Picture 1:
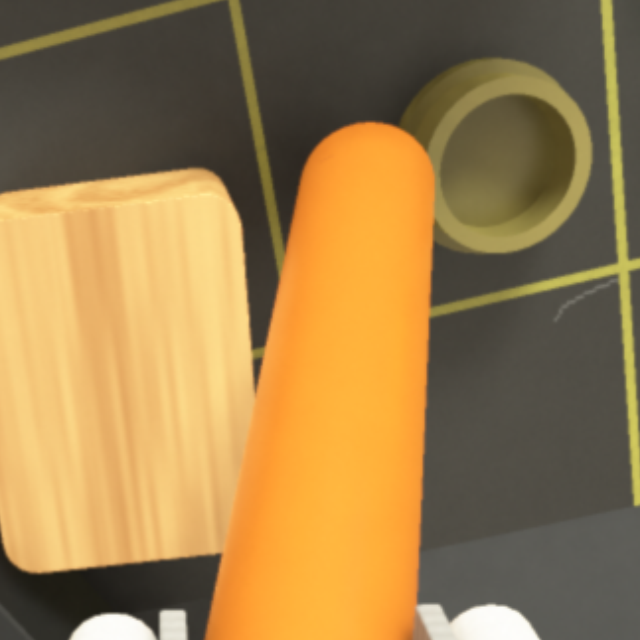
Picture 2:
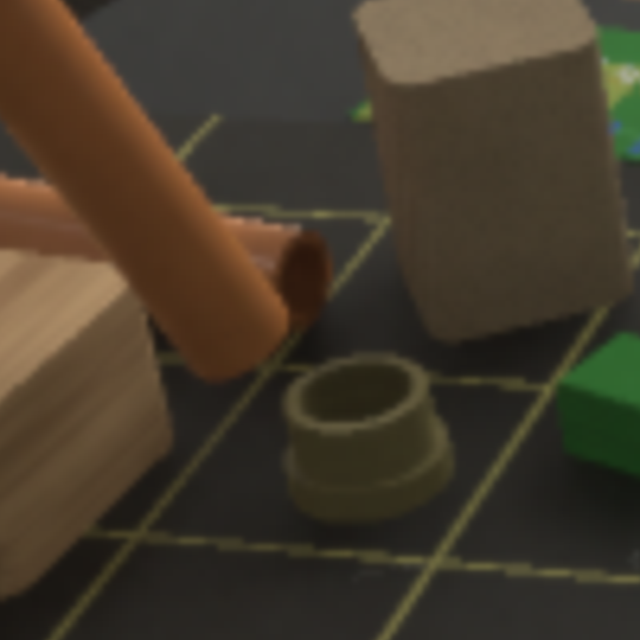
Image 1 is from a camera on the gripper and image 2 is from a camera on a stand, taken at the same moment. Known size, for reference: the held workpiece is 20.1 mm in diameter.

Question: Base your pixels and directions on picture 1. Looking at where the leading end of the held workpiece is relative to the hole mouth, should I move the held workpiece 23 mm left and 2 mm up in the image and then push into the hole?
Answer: Not yet. That move goes the wrong way. Tilt the held workpiece's tail end 10.1° right and 18.5° up in the image, pivoting on its tip. Move the held workpiece 23 mm right and 2 mm up in the image. Then guide it straight in.
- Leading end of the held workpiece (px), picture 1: (366, 189)
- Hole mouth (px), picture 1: (507, 167)
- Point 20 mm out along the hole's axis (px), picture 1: (543, 181)
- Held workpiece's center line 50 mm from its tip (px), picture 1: (344, 368)
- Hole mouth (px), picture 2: (355, 392)
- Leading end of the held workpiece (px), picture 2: (240, 339)
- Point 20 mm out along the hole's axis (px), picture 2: (337, 297)
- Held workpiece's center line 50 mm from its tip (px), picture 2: (95, 146)
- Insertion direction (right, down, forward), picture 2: [0.07, 0.87, 0.48]
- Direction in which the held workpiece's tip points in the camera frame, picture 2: [0.37, 0.70, 0.61]
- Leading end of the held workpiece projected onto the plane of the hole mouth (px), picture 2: (247, 374)
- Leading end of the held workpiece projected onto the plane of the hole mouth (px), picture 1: (359, 183)
